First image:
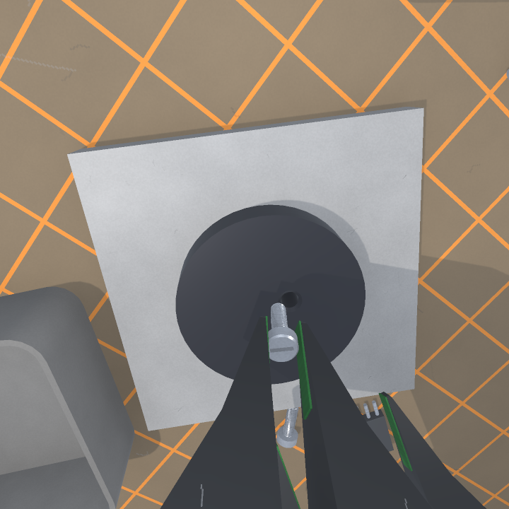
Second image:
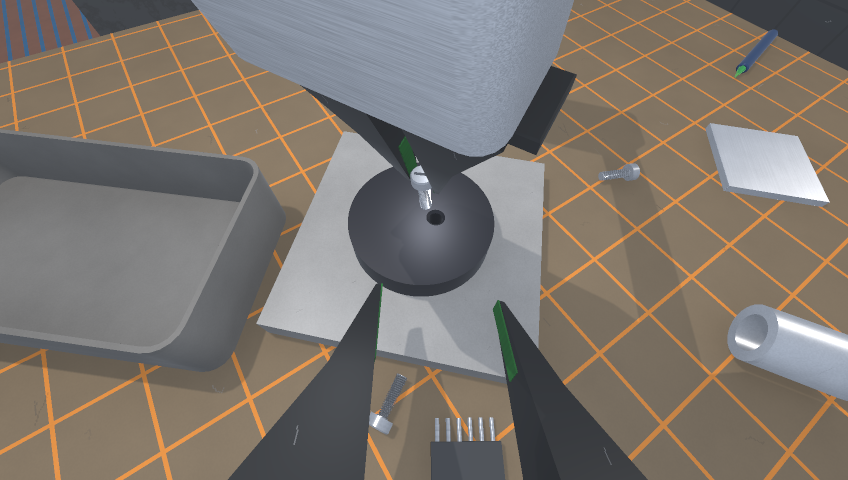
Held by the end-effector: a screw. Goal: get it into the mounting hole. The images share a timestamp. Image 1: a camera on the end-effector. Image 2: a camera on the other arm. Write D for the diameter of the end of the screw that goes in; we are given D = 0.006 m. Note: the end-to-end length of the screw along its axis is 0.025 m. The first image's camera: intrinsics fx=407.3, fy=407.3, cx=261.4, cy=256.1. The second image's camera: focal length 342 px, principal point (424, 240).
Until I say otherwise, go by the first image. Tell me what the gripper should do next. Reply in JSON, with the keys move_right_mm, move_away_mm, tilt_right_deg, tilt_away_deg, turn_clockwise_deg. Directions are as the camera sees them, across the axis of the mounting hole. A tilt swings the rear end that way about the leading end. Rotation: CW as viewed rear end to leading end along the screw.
{"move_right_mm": 5.5, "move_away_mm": 2.3, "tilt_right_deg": 5, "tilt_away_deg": -2, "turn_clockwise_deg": 0}
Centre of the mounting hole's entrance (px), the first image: (290, 301)
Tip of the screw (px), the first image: (278, 309)
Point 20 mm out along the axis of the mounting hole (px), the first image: (298, 327)
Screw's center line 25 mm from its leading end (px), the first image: (281, 349)
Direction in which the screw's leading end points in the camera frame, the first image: [-0.01, -0.42, 0.91]
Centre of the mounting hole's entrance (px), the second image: (435, 217)
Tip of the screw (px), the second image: (425, 205)
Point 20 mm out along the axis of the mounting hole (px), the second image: (437, 194)
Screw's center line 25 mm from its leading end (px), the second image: (422, 174)
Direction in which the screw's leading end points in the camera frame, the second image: [0.07, 0.47, 0.88]
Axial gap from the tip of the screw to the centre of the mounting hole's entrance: 7.3 mm
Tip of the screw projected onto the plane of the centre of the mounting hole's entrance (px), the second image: (425, 213)
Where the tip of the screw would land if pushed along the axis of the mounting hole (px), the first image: (275, 300)

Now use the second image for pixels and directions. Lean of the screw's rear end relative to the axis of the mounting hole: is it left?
Yes

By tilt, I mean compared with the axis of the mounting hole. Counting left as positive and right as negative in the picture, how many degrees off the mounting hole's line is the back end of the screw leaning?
5.0°

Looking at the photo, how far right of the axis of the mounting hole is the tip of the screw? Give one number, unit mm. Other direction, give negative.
-5.5

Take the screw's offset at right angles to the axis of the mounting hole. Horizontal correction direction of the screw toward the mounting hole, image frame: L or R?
R
